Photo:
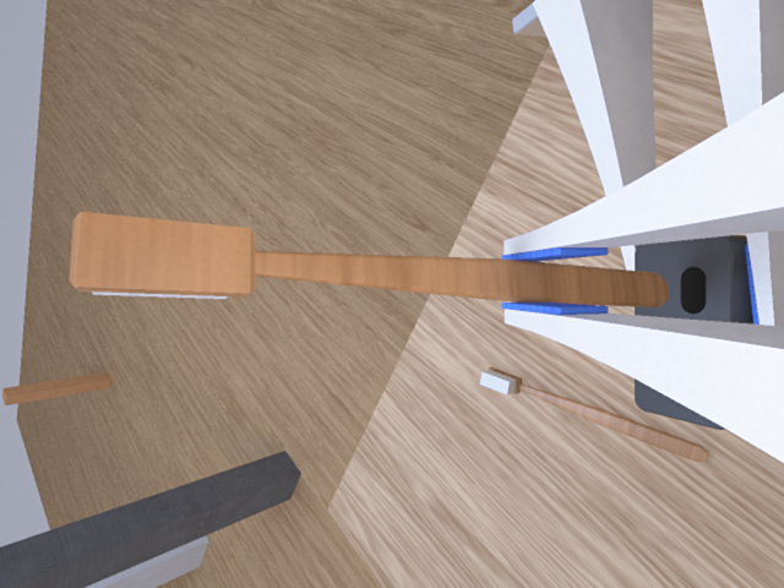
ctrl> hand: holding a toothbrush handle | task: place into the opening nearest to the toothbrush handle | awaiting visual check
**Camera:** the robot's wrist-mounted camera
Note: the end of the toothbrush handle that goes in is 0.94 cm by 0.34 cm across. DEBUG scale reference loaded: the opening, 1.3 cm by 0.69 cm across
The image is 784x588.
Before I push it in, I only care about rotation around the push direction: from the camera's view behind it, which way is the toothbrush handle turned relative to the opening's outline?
Counterclockwise

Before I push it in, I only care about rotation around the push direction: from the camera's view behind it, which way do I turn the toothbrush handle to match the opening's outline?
Clockwise

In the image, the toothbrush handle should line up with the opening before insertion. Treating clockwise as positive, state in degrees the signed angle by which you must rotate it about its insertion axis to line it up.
+10.0°

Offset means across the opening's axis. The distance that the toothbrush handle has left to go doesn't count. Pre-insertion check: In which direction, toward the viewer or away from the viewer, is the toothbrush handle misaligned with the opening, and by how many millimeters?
Away from the viewer, 2.1 mm

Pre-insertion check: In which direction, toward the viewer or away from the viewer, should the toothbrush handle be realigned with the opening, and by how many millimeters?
Toward the viewer, 2.1 mm

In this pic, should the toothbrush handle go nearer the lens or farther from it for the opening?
Nearer

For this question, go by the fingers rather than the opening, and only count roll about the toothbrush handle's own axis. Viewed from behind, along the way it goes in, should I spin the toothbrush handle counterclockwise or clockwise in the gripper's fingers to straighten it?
clockwise

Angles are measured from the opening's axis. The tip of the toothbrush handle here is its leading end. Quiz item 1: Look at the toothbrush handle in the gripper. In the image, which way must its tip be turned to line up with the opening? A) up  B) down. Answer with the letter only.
A

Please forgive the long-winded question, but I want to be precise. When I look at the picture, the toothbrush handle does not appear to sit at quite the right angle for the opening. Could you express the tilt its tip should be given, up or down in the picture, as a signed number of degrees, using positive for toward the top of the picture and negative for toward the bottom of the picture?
+3.5°

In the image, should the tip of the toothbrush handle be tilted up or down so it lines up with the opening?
up
